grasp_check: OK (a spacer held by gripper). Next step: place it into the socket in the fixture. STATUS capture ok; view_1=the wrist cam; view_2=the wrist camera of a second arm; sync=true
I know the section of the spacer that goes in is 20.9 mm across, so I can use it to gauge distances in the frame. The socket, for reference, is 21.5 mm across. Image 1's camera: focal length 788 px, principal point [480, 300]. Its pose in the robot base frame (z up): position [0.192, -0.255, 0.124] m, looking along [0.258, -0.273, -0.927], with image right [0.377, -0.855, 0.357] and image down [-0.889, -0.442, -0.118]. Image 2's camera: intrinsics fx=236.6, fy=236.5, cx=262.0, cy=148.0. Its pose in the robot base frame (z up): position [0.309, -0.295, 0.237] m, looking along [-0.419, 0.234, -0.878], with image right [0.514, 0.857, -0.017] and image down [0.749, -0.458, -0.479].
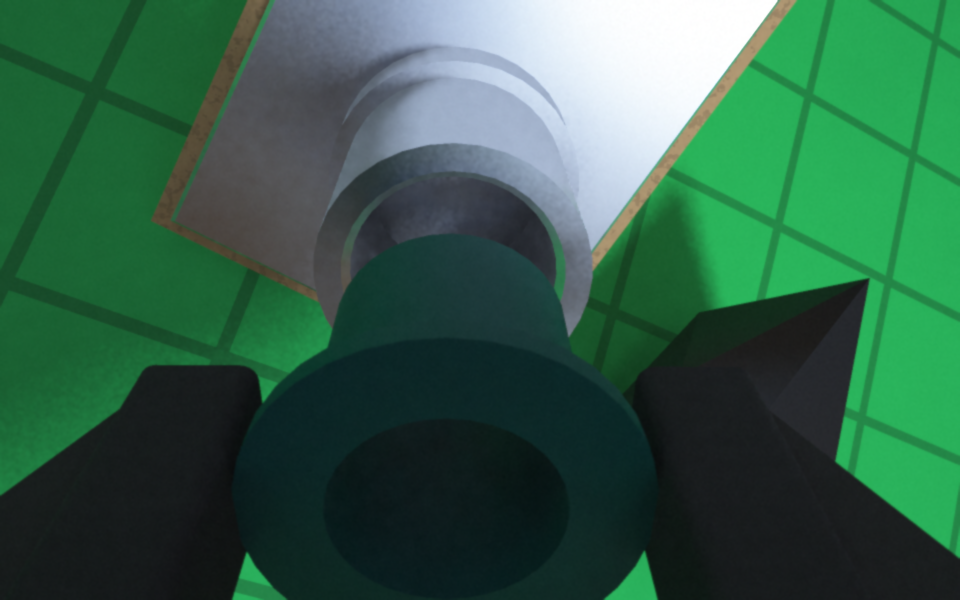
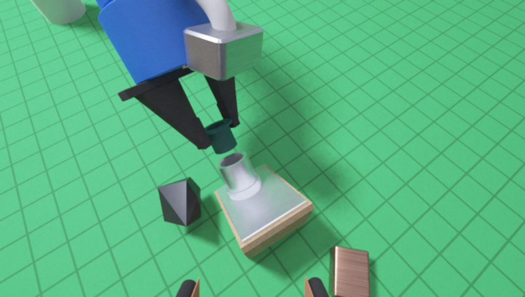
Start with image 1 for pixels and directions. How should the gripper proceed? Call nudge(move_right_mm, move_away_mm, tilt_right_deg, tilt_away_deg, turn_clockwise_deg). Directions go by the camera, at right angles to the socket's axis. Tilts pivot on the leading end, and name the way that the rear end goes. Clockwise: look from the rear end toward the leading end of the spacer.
nudge(0.2, 0.0, 0, -1, 0)
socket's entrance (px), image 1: [453, 277]
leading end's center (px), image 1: [450, 338]
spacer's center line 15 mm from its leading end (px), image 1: [448, 447]
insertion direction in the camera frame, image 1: [-0.02, -0.49, 0.87]
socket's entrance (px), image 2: [231, 159]
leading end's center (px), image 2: [226, 148]
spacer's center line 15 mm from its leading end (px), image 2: [218, 133]
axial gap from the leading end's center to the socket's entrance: 11.7 mm
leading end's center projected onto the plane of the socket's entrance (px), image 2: [231, 159]
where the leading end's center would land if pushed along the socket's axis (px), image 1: [451, 278]

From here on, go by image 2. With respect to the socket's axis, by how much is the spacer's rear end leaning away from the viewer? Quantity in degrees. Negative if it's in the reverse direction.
1
